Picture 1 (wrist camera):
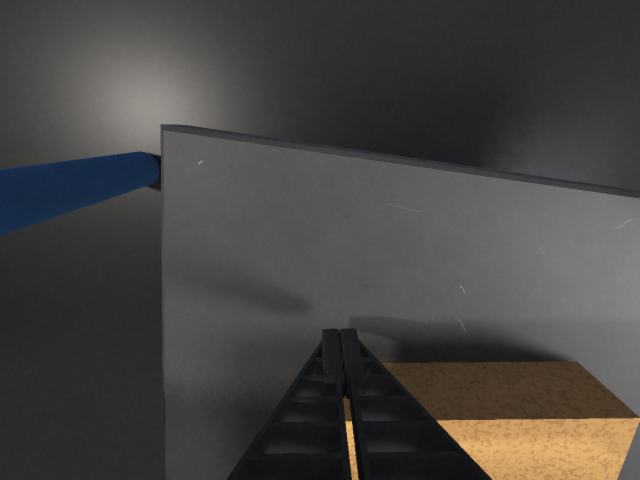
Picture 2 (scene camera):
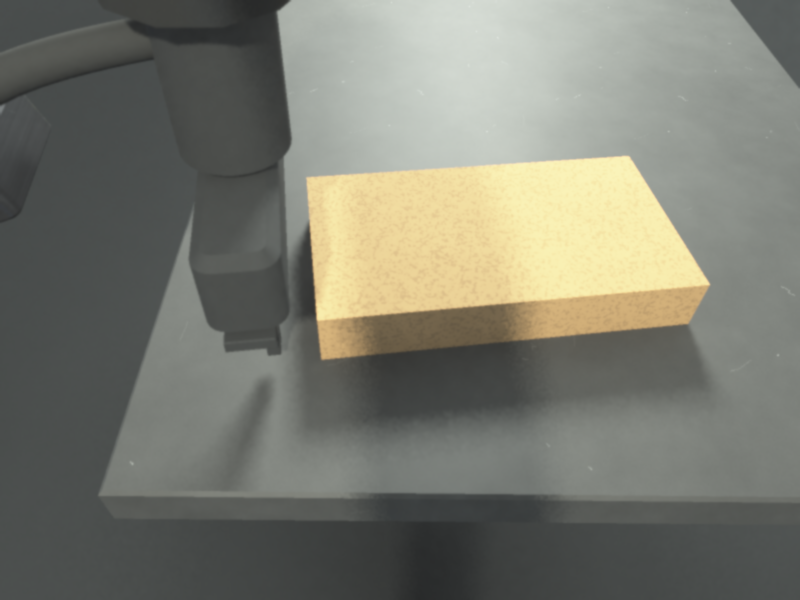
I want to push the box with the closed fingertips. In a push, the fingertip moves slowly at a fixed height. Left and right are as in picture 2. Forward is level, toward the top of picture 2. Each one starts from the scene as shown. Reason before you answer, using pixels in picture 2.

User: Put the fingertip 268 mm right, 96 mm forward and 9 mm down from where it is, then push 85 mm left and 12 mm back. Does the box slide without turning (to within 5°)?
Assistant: Center of mass: (490, 247)
Path: (699, 244) to (574, 255)
The line of the push goes through the center of mass.
That leaves almost no lever to turn it.
Answer: Yes

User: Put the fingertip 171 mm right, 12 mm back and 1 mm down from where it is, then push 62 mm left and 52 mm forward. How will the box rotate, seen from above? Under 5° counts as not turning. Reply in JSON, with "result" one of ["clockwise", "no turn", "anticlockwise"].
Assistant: Center of mass: (490, 247)
Path: (589, 369) to (468, 296)
Looking along the push, its line passes 38 mm left of the center of mass.
Pushing on the left turns it clockwise.
Answer: {"result": "clockwise"}
